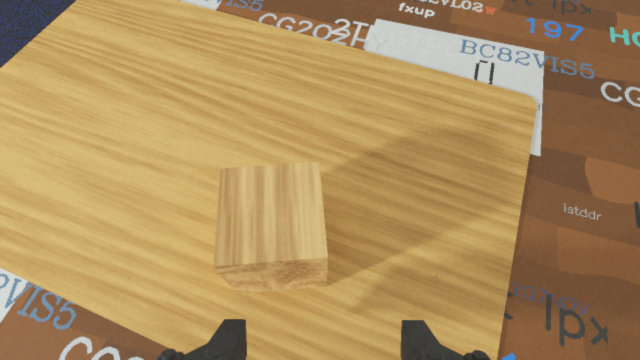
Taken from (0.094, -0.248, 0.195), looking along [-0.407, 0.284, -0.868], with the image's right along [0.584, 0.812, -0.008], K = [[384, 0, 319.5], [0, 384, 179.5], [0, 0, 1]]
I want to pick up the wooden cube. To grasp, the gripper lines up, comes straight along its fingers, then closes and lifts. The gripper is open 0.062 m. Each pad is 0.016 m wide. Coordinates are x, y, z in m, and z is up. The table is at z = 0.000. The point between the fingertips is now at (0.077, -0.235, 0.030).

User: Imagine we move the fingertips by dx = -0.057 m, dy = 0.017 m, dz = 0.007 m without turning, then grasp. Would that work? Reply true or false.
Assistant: true
